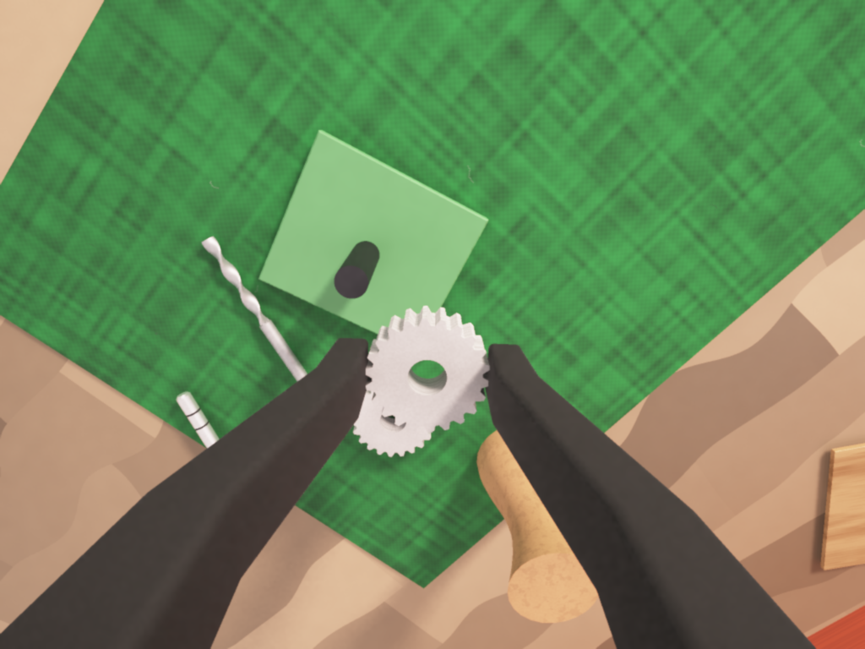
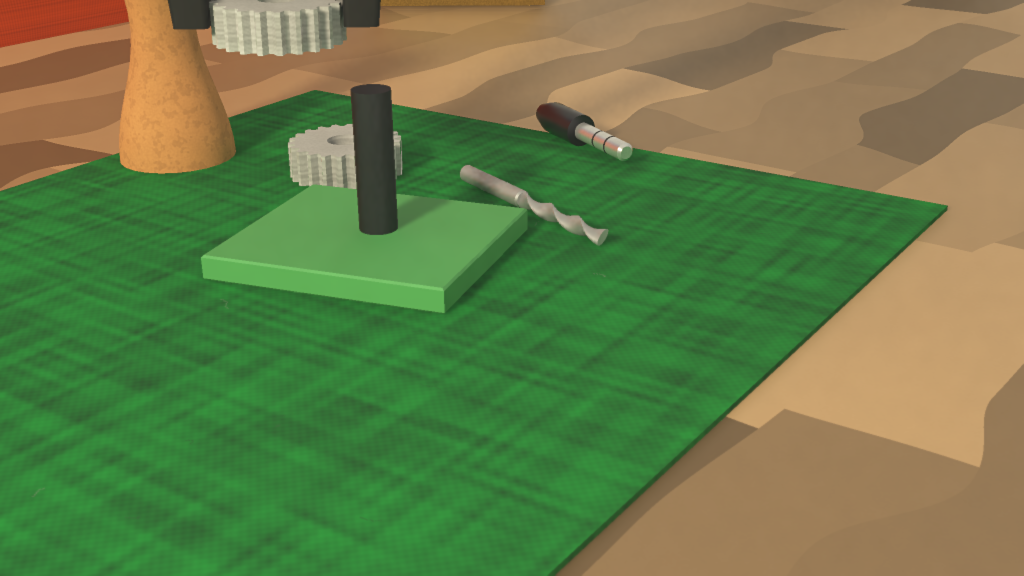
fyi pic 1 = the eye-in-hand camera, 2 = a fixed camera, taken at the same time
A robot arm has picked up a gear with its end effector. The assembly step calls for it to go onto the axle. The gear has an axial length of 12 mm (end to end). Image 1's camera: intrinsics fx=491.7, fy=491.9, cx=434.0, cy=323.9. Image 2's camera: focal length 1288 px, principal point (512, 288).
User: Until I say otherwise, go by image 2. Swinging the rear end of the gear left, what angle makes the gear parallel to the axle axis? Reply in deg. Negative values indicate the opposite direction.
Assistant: 1
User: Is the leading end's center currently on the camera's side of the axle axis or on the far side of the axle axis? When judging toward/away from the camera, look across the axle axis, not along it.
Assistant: Far side
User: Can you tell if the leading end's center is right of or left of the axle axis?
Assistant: Left
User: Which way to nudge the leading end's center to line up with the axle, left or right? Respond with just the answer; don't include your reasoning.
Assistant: Right
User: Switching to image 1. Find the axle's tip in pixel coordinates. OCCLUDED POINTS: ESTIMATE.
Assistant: (351, 282)
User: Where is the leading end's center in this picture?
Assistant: (427, 361)
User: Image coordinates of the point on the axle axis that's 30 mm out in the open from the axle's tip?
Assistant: (334, 313)
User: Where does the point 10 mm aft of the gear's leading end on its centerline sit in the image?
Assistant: (427, 375)
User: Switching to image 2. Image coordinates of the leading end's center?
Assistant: (280, 39)
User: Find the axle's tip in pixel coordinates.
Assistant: (370, 89)
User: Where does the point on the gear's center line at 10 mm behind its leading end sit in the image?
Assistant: (277, 4)
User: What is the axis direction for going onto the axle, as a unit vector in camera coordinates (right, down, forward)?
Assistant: [0.01, 0.92, 0.40]
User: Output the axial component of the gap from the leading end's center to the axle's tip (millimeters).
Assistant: 9
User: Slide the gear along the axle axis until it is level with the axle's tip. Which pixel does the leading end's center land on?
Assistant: (282, 71)
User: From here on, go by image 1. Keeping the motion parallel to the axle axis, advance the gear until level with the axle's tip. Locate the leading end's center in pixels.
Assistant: (427, 350)
